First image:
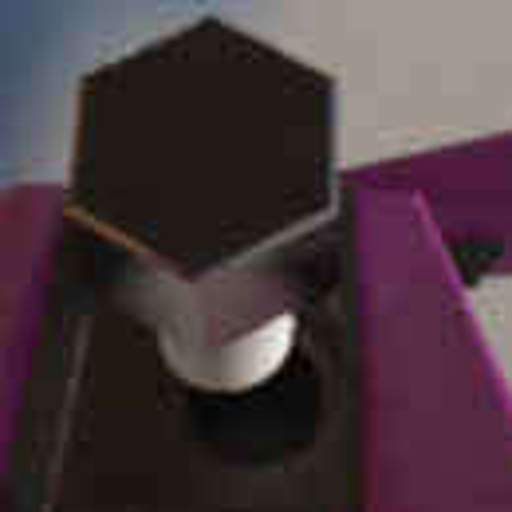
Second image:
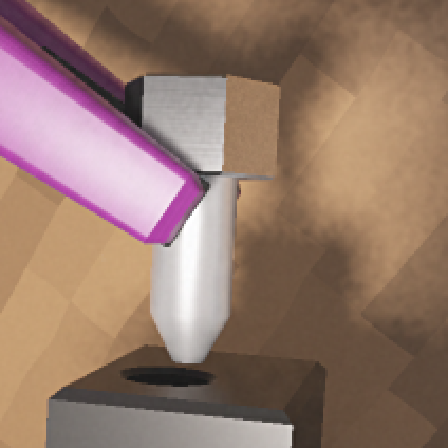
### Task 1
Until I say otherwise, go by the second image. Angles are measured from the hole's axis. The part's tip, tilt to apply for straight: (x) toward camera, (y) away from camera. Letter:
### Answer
y
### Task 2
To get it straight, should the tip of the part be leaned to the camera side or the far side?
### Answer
Lean it 2° to the far side.
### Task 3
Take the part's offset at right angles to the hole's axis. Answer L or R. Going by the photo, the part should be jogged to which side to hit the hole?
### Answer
L
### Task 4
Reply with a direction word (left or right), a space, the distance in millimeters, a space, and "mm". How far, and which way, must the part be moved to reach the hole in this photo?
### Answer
left 2.6 mm
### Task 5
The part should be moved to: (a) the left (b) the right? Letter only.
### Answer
a
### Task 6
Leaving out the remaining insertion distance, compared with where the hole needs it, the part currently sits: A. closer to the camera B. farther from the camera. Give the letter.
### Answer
B
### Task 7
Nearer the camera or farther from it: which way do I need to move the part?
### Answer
Nearer the camera.
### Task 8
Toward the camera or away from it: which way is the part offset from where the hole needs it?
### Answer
Away
